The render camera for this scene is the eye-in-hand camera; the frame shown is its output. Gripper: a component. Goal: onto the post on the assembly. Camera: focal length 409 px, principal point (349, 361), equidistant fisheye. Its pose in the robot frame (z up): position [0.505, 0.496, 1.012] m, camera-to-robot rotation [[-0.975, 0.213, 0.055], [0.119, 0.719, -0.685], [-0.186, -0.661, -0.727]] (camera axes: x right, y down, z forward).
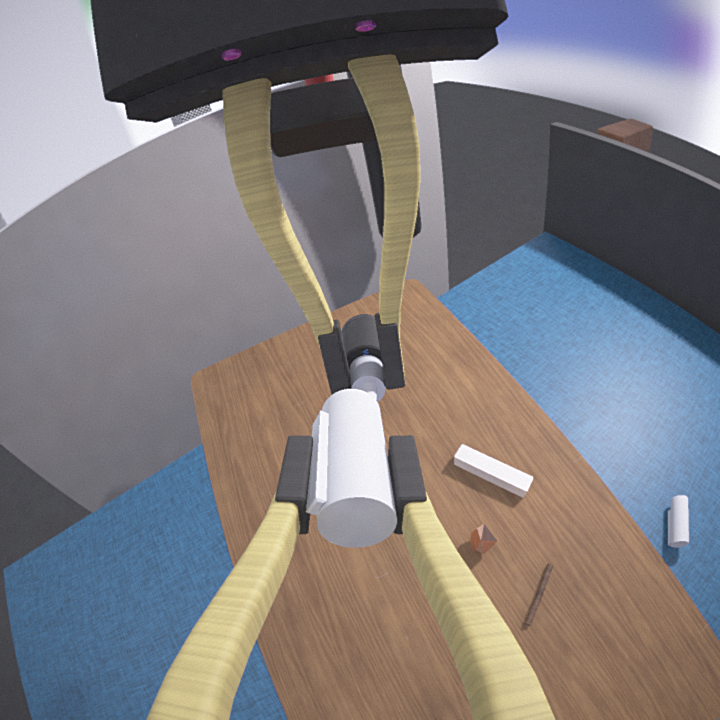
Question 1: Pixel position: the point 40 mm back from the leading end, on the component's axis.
(356, 509)

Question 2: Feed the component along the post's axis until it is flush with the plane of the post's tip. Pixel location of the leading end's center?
(350, 402)

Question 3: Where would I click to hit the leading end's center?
(350, 413)

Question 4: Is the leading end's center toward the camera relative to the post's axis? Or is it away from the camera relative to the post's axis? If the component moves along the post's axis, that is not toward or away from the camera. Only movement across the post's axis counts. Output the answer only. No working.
Toward

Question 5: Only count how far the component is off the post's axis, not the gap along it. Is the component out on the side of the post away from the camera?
No

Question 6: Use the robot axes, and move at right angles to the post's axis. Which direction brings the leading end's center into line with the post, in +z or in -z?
-z

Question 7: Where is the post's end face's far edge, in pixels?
(369, 410)

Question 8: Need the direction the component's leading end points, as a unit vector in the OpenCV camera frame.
[-0.03, -0.46, 0.89]

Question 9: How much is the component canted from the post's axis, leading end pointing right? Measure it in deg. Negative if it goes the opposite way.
-2

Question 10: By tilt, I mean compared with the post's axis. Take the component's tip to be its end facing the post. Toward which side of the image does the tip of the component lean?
Left

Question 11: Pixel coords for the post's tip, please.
(369, 405)

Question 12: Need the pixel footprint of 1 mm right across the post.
3.1

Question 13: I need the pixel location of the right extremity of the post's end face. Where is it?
(375, 405)

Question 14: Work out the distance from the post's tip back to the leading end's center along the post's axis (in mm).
6 mm

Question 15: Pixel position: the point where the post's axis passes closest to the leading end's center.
(370, 417)

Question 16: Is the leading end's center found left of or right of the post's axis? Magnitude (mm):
Left, 6 mm

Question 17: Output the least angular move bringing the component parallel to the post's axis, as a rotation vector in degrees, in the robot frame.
[0, 1, -2]

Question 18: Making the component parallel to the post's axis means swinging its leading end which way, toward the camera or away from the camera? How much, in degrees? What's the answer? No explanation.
0 degrees

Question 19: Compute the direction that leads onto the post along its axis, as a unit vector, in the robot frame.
[-0.05, -0.94, -0.35]

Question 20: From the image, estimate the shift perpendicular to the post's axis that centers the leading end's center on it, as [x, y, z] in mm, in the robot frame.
[-5.6, 1.2, -2.4]

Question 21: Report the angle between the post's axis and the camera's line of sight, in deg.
33 degrees
